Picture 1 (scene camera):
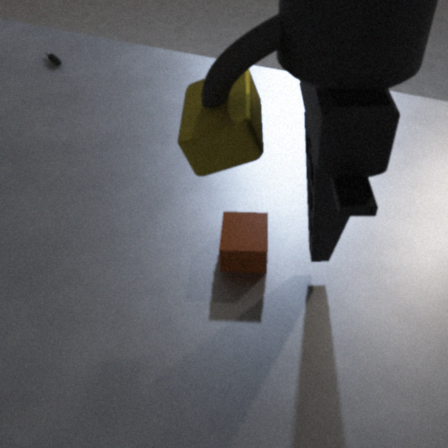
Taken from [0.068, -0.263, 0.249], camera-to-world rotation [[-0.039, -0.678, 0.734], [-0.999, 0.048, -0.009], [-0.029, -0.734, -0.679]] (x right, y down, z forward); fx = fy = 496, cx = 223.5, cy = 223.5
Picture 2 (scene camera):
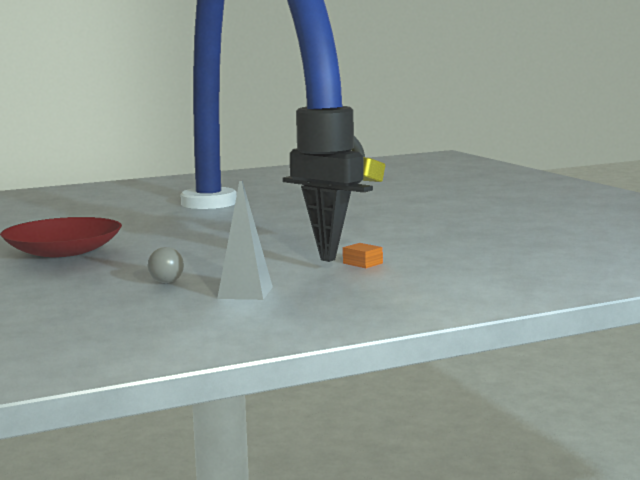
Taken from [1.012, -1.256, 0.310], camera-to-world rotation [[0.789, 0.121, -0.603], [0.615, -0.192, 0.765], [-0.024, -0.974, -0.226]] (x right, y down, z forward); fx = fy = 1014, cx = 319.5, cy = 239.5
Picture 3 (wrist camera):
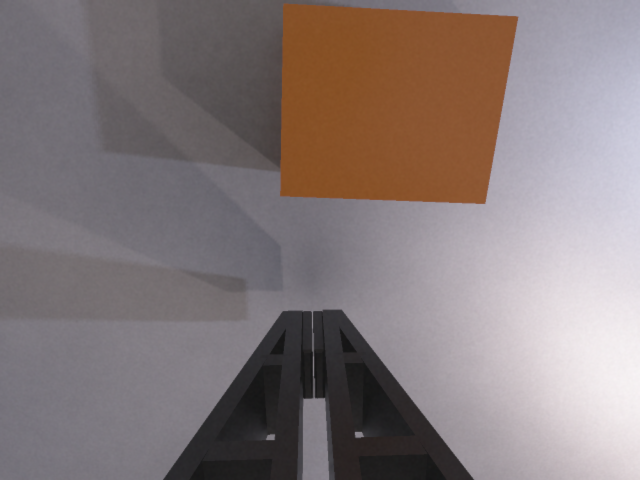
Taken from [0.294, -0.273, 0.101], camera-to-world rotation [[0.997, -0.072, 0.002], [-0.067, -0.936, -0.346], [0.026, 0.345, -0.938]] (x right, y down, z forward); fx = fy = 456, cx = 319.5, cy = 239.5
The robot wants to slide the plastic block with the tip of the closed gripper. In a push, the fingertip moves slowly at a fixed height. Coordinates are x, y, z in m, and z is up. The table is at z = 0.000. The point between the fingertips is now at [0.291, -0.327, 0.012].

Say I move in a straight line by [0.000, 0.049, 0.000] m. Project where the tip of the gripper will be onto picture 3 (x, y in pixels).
[292, 108]

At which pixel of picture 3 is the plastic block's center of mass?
[382, 107]

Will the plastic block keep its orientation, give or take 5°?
No.
